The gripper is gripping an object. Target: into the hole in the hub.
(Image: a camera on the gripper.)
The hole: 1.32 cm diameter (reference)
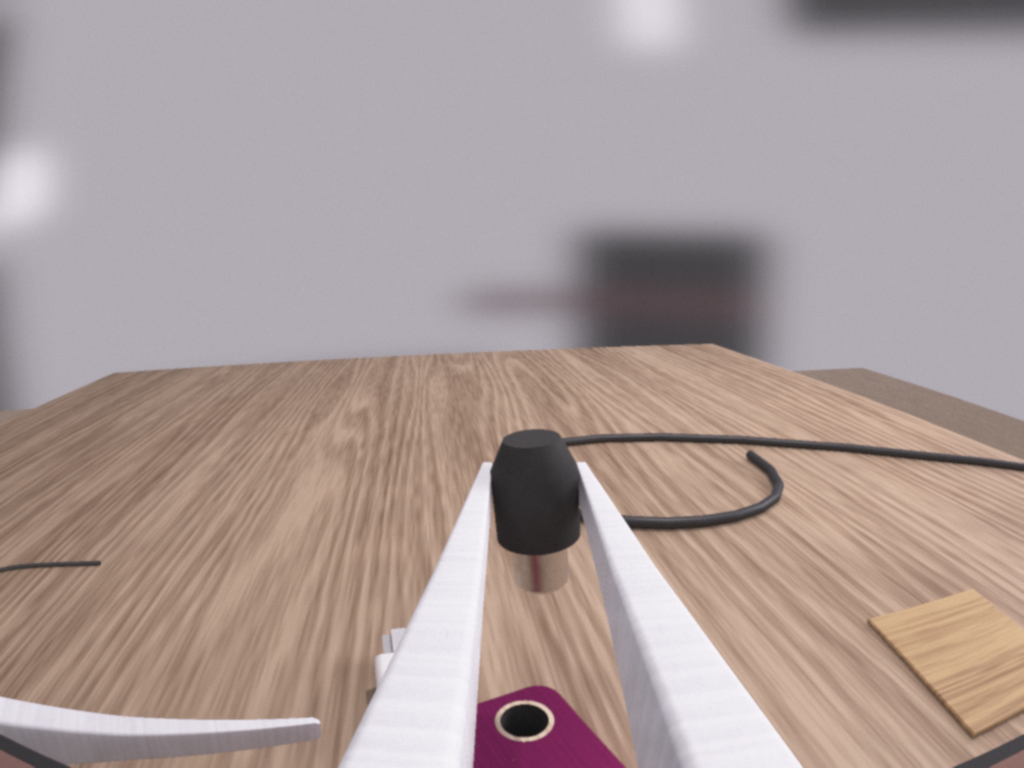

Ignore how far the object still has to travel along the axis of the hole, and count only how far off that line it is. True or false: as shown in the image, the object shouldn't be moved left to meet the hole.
False
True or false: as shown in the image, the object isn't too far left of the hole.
True
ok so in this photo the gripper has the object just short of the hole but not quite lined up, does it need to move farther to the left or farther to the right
farther to the left
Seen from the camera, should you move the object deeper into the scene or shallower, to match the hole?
Shallower
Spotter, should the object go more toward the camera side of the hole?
Yes
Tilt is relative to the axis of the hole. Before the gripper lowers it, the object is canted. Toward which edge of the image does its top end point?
Left
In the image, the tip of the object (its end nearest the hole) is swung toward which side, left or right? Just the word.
right
